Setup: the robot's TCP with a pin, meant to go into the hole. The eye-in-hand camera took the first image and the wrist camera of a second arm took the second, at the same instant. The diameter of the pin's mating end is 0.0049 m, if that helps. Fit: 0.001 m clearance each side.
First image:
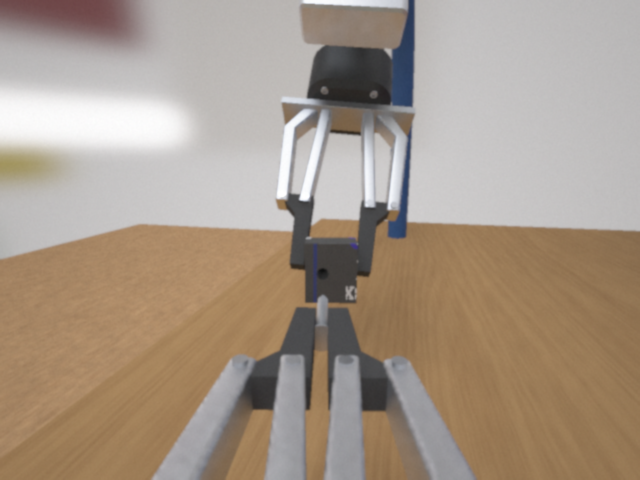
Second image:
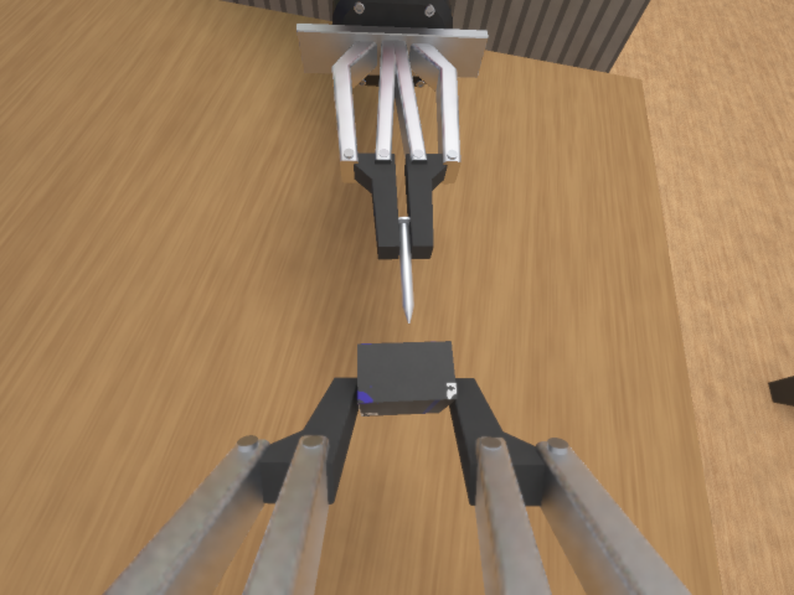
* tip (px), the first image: (323, 295)
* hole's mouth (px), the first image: (322, 274)
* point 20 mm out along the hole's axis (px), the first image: (322, 286)
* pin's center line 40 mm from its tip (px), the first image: (321, 332)
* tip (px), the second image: (409, 323)
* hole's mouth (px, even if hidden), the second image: (414, 356)
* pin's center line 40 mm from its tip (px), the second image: (403, 234)
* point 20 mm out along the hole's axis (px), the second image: (410, 303)
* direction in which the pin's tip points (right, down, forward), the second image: [0.05, 0.92, -0.38]
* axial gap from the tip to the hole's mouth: 14 mm
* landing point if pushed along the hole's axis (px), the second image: (411, 360)
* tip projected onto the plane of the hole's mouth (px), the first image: (323, 286)
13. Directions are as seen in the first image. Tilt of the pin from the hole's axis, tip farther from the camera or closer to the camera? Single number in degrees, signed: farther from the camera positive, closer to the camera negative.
0.0
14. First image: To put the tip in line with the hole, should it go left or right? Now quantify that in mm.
left, 1 mm
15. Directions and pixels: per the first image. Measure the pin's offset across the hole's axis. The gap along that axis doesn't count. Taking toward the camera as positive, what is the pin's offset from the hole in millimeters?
-7 mm
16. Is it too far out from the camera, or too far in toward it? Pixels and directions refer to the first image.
Too far out from the camera, 7 mm.
